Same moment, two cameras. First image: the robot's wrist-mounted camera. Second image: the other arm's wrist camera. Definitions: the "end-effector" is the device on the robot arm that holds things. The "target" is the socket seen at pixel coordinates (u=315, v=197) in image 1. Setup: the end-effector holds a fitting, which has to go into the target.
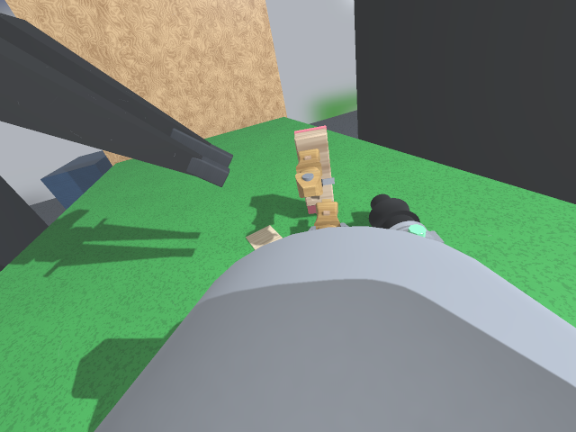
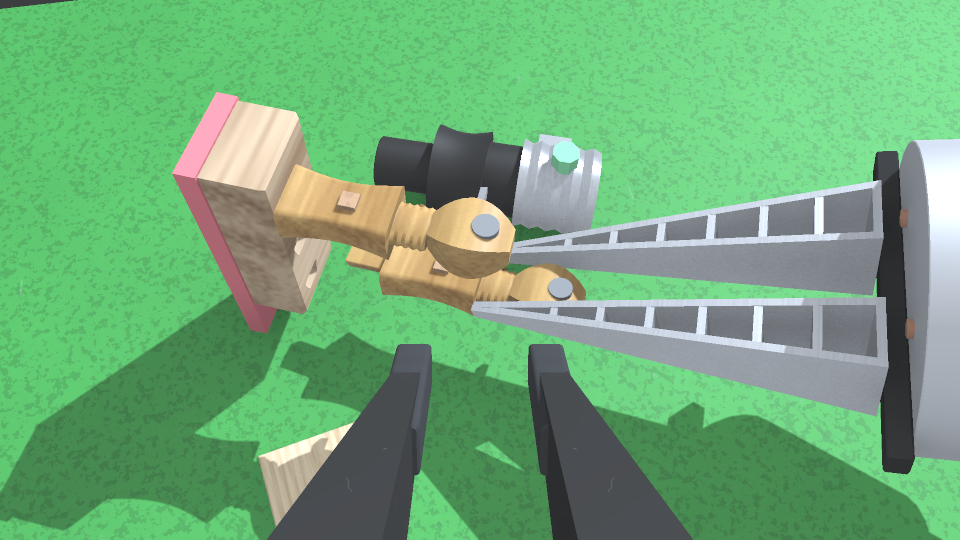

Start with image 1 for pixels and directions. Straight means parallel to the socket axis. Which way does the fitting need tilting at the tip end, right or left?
Left

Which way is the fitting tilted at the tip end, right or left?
Right

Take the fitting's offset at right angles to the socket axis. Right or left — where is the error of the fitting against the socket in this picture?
Right

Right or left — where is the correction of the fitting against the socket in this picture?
Left

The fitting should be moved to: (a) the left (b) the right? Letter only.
a

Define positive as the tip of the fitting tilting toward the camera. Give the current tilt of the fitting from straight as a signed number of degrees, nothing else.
-4

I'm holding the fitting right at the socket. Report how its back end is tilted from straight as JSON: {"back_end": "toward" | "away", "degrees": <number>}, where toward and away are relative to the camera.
{"back_end": "toward", "degrees": 4}
